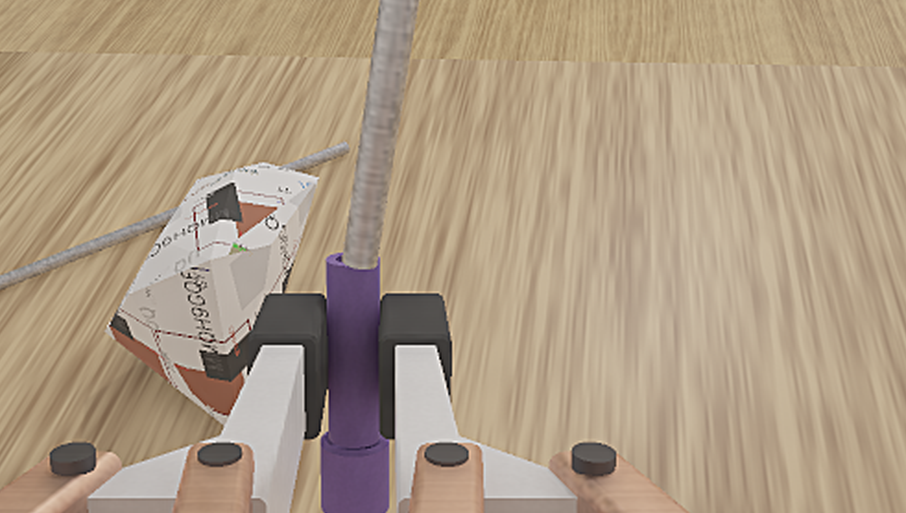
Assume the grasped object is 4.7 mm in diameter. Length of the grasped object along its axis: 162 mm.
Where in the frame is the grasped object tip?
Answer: (359, 262)
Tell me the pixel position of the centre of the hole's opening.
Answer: (352, 258)
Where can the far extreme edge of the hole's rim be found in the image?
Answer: (352, 254)
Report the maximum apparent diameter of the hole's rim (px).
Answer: 34 px
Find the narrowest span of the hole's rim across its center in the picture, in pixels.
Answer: 9 px
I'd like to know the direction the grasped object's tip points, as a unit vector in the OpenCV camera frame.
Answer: [-0.15, 0.92, 0.36]
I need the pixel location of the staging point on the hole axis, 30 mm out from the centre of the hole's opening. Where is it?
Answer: (351, 68)
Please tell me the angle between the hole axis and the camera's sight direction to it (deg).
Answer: 74°
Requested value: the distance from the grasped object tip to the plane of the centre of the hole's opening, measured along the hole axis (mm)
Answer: 7 mm
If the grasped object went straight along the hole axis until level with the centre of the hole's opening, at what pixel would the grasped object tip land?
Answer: (359, 309)
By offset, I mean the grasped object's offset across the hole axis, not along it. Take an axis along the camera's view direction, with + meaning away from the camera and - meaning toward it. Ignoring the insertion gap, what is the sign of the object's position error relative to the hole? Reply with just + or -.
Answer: -
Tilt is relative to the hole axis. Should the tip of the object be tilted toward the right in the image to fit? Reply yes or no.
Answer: yes
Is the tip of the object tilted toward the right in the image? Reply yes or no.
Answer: no
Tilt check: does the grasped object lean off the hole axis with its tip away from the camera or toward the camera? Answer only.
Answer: away
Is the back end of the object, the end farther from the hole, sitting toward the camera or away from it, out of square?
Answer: Toward the camera
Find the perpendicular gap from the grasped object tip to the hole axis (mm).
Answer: 25 mm
